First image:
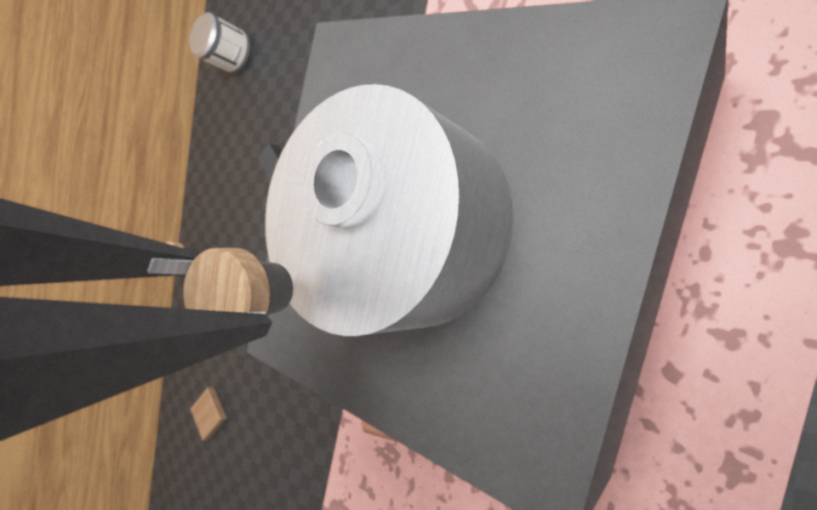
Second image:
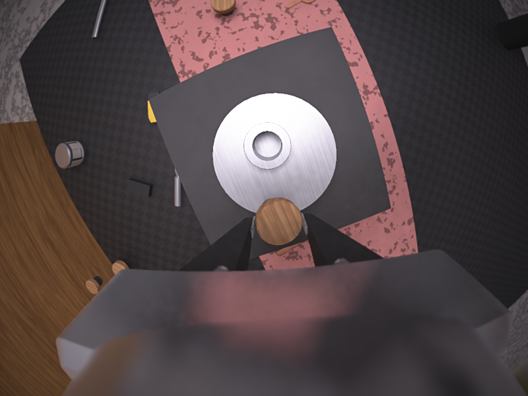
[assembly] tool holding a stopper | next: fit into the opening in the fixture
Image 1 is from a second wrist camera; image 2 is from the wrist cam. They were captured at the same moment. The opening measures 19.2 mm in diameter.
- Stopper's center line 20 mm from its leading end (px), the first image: (225, 293)
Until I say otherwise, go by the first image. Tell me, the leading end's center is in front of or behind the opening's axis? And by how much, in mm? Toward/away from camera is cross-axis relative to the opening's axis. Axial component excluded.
Behind, 16 mm
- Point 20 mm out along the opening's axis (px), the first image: (285, 164)
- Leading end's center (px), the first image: (273, 287)
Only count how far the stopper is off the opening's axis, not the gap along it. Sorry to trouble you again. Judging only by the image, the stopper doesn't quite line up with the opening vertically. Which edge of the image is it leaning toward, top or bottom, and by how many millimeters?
Bottom, 38 mm
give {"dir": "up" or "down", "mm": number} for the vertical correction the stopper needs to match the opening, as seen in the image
{"dir": "up", "mm": 38}
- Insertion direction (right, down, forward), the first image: [0.56, 0.07, 0.83]
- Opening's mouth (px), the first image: (334, 179)
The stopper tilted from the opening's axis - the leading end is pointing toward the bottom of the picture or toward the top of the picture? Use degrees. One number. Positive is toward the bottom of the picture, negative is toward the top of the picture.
-4.0
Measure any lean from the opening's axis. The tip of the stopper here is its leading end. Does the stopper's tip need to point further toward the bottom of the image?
Yes
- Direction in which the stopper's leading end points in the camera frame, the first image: [0.43, -0.02, 0.90]
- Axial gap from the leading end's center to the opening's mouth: 5 mm
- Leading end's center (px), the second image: (272, 210)
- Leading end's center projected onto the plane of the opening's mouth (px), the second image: (272, 208)
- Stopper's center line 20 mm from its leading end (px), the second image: (278, 221)
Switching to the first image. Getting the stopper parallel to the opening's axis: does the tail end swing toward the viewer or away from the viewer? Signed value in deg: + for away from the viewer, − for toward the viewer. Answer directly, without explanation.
9.4
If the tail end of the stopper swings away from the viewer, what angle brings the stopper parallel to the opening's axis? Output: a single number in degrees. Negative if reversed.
9.4
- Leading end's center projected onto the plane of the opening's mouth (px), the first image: (286, 287)
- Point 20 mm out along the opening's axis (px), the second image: (266, 148)
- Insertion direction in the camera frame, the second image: [0.04, -0.26, 0.96]
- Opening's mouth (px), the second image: (267, 145)
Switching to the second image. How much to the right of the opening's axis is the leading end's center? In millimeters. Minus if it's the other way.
4
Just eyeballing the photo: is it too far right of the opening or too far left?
It's too far right.
